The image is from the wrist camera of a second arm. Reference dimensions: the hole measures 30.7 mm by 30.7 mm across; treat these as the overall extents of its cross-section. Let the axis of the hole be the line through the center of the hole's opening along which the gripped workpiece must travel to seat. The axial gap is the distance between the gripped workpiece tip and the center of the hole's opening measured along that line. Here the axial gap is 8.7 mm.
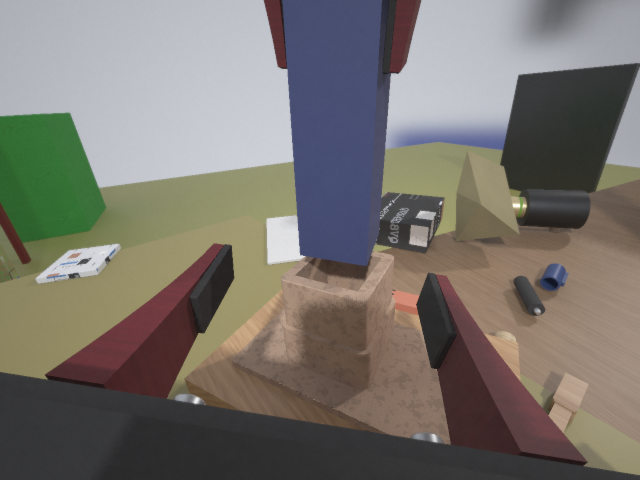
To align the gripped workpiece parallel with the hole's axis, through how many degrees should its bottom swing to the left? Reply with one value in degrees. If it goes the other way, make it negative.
-2
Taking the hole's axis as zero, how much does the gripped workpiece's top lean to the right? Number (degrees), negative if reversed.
+2
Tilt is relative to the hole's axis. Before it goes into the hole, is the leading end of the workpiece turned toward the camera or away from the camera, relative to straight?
away
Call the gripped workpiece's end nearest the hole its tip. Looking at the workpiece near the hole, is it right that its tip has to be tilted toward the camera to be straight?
Yes
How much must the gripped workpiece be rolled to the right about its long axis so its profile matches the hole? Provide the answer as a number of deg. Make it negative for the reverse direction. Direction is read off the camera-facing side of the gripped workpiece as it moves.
-9
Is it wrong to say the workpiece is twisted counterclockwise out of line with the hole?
No
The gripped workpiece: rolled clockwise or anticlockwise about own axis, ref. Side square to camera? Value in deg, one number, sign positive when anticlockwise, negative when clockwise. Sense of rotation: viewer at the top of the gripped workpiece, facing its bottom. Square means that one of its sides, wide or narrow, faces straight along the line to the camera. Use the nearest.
-15
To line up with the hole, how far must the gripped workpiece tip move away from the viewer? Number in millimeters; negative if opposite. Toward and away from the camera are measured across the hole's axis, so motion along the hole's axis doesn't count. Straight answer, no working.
-5.7
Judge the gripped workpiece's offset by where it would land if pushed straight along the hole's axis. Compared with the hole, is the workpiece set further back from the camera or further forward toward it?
Further back
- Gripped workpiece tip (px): (341, 244)
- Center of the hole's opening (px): (339, 266)
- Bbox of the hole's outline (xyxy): [294, 247, 381, 291]
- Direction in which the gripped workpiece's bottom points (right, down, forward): [0.03, 0.88, 0.47]
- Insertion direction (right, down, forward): [0.05, 0.90, 0.43]
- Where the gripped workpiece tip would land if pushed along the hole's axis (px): (341, 260)
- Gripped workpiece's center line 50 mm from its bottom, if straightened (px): (338, 133)
